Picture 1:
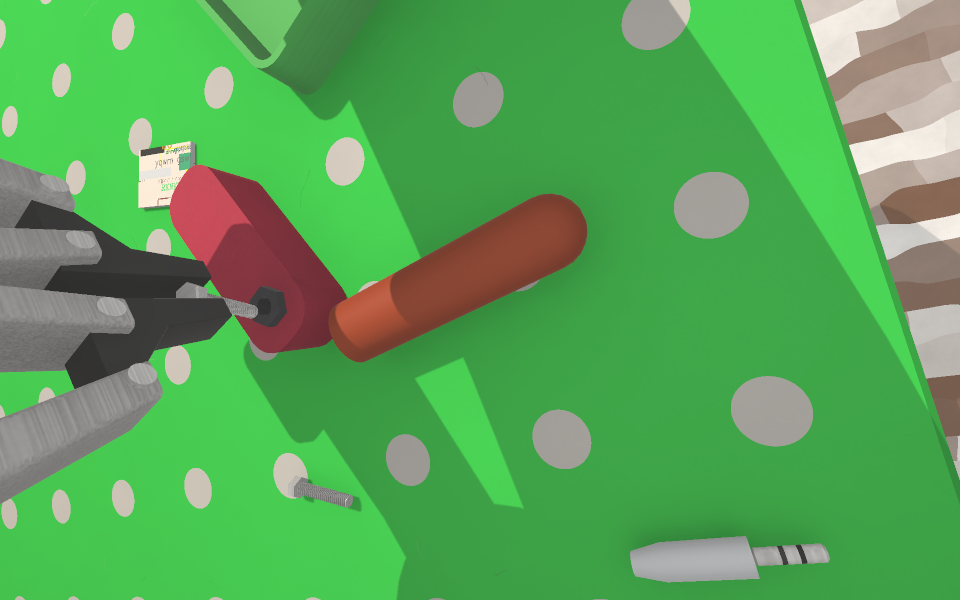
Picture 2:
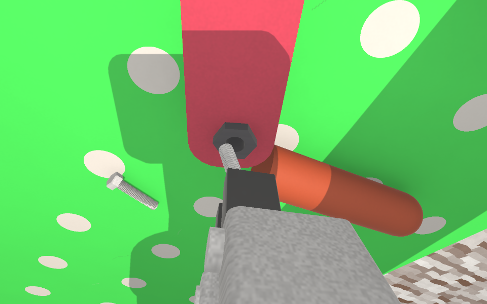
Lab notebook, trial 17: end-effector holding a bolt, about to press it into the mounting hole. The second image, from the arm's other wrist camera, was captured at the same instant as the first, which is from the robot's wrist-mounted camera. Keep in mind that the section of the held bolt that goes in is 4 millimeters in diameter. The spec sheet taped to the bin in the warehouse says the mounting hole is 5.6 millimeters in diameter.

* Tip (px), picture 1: (252, 311)
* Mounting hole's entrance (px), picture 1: (264, 306)
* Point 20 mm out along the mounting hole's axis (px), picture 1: (197, 307)
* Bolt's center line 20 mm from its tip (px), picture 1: (196, 298)
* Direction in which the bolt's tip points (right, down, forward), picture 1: [0.18, 0.19, 0.96]
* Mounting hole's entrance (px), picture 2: (234, 144)
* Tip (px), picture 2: (225, 148)
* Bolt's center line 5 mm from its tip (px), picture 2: (230, 161)
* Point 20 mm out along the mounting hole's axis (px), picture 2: (233, 202)
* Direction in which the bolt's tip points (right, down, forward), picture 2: [-0.28, -0.66, 0.69]
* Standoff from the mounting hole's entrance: 2.3 mm
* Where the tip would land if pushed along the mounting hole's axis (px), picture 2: (225, 143)
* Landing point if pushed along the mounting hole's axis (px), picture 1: (259, 311)
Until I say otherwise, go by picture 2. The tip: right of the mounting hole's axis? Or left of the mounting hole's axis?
Left
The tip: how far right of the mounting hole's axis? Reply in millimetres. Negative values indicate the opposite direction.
-2.5
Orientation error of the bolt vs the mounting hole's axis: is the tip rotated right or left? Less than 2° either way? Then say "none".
Left
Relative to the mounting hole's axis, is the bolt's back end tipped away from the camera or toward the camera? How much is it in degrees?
Away, 0.4°
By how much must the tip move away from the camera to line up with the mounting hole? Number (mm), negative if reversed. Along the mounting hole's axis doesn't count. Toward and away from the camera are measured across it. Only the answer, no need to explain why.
0.4
